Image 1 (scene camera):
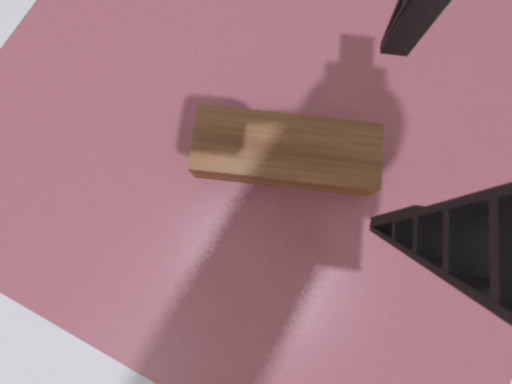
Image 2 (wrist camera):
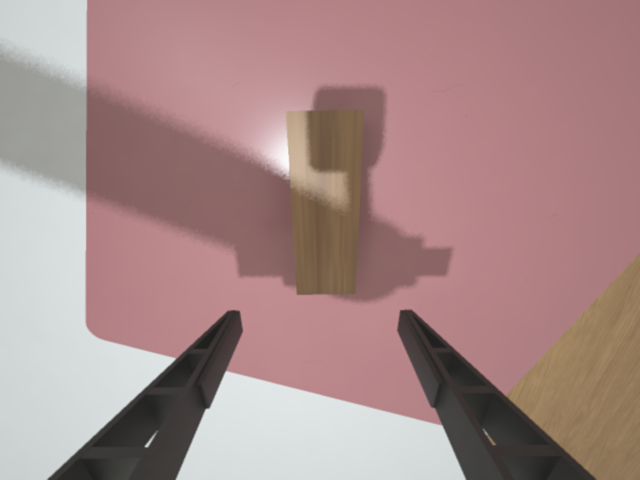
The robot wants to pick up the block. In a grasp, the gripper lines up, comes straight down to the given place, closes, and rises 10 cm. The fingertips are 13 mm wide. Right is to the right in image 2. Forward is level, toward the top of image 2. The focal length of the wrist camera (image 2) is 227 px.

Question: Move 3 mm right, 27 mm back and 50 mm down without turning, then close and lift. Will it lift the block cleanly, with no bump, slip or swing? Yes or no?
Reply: No

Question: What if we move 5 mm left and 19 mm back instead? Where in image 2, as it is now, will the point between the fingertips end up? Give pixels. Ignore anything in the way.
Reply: [311, 350]

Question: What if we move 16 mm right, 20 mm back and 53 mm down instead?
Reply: [341, 293]

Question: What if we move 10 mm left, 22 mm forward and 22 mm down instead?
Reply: [301, 260]

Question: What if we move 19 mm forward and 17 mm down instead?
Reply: [319, 269]

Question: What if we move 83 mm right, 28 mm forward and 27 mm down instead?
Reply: [466, 247]

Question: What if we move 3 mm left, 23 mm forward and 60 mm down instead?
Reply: [315, 235]

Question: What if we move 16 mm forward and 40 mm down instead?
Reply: [319, 256]

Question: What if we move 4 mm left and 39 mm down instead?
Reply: [313, 279]
